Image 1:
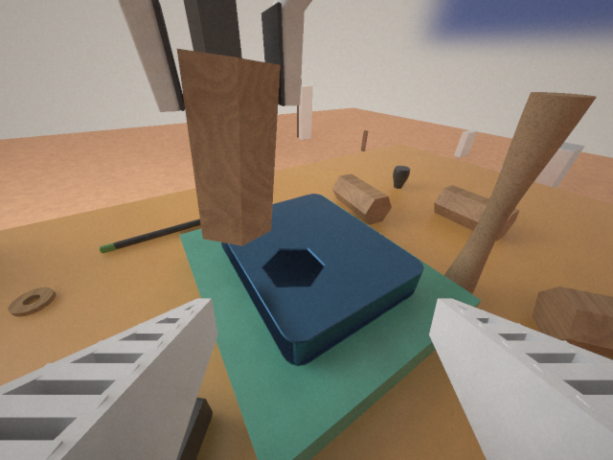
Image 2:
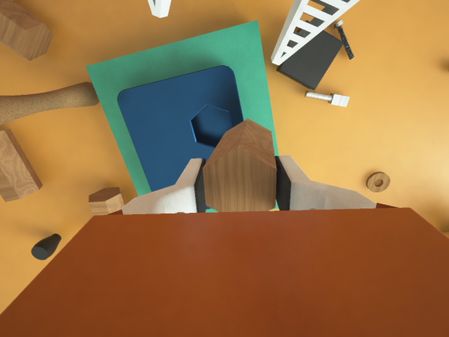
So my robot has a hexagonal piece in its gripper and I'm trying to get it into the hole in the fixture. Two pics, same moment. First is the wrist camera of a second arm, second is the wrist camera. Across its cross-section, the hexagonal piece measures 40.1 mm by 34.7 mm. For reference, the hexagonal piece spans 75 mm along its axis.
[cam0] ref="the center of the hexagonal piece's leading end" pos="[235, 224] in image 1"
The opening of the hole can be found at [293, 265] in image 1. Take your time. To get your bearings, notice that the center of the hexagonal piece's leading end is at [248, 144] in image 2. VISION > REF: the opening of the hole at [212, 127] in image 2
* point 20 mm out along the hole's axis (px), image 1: [293, 241]
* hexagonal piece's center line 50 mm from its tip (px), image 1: [231, 128]
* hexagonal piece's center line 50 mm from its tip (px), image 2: [243, 168]
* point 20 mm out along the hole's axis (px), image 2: [209, 132]
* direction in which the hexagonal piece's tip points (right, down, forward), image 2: [0.15, -0.36, 0.92]
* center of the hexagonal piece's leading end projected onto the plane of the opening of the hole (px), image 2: [246, 132]
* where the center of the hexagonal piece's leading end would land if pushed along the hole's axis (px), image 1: [244, 271]
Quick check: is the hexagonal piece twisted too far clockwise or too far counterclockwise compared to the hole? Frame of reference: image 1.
clockwise
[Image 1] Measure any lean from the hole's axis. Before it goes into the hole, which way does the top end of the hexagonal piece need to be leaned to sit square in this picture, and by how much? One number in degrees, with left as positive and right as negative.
6.2°
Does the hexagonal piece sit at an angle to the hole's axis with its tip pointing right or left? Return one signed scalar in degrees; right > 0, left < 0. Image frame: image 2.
6.2
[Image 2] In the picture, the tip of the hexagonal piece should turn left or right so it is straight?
left
